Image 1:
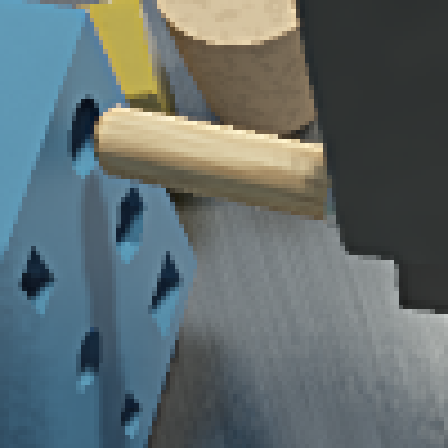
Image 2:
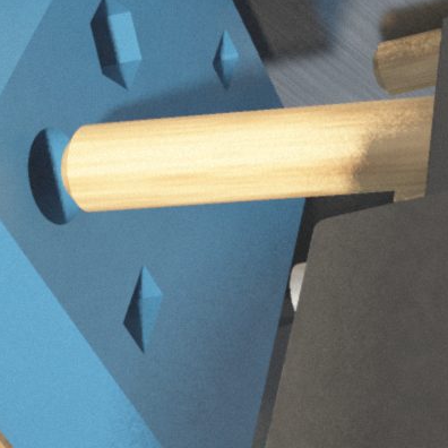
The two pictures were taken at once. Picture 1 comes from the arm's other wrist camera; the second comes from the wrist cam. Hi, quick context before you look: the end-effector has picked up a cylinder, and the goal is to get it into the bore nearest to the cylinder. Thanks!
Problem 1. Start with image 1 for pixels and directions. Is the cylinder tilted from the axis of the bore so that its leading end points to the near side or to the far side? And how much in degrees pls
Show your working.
If it were straight, the cylinder would be seen about 68° from end-on
It's seen about 63° from end-on
Its rear end leans 68 - 63 = 5° to the near side, so its leading end points to the far side
So: Far side, 5 degrees
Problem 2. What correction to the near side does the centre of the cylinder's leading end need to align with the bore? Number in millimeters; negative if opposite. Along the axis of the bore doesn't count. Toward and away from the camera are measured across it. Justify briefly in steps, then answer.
Image 1: leading end at (103,139), bore at (85,136)
Image 2: leading end at (76,169), bore at (56,175)
Let g be the gap along the axis, d the offset away from image 1's camera, and s the offset downward in image 1
s ≈ 0.0 mm
In image 1 it looks 2.5 mm out along the axis: 0.92 g + 0.38 d = 2.5
In image 2 it looks -0.4 mm across the axis (down is positive): -0.94 d + 0.34 s = -0.4
Solving: g = 2.5 mm, d = 0.4 mm
So: +0.4
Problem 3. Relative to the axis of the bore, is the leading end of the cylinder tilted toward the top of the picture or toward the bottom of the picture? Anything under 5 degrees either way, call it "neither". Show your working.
Leading end at (103,139)
30 mm back along its center line: (294,178)
If it were straight, that would be at (300,169)
The difference has a component of 9.5 px toward the bottom of the picture
At about 7.06 px/mm, that's 9.5 / 7.06 = 1.3 mm
Its rear end leans asin(1.3 / 30) = 2° that way, so its leading end points toward the top of the picture
So: neither
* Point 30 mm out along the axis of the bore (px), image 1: (282,166)
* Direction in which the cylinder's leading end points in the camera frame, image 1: [-0.96, -0.23, 0.16]
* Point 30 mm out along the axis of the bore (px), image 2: (295,132)
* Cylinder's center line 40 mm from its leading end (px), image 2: (407,143)
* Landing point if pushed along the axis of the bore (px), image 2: (56,172)
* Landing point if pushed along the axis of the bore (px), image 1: (86,136)
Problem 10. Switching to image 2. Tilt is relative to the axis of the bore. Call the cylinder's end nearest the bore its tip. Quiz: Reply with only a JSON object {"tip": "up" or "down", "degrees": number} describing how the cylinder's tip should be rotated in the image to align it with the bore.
{"tip": "down", "degrees": 5}
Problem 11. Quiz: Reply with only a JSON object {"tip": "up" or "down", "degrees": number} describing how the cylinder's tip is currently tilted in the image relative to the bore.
{"tip": "up", "degrees": 5}
